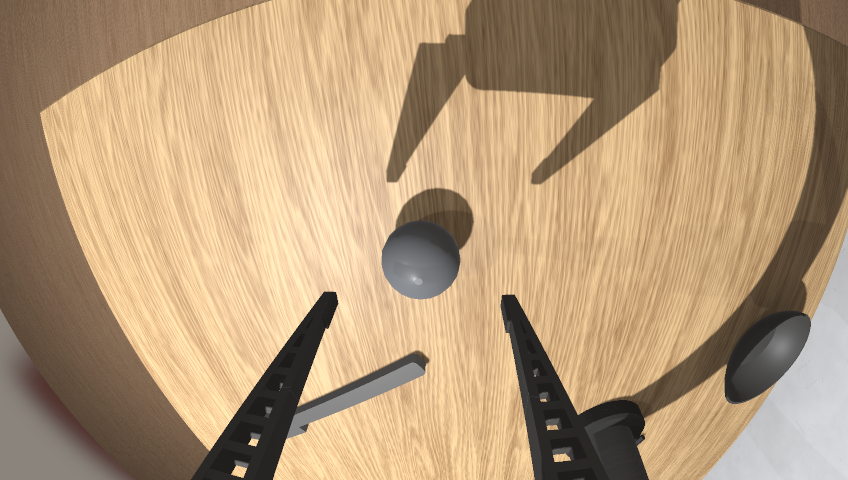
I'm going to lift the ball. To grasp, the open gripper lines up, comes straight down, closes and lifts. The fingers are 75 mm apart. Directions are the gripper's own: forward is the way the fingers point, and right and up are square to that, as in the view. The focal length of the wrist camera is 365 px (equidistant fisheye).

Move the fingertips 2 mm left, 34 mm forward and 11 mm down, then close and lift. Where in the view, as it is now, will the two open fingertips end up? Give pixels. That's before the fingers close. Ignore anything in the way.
[350, 276] and [486, 278]

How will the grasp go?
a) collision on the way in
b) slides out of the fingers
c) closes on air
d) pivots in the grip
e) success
b

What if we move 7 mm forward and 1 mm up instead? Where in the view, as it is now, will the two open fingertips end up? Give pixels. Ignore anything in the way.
[340, 287] and [499, 289]

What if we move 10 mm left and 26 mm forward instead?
[331, 267] and [474, 269]

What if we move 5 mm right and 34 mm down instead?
[356, 350] and [502, 353]

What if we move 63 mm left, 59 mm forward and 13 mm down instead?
[272, 255] and [383, 258]

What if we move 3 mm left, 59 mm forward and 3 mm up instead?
[356, 235] and [482, 236]

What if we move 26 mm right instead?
[392, 299] and [554, 299]

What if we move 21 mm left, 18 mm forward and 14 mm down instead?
[311, 297] and [452, 301]

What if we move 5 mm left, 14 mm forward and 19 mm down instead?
[339, 311] and [483, 315]
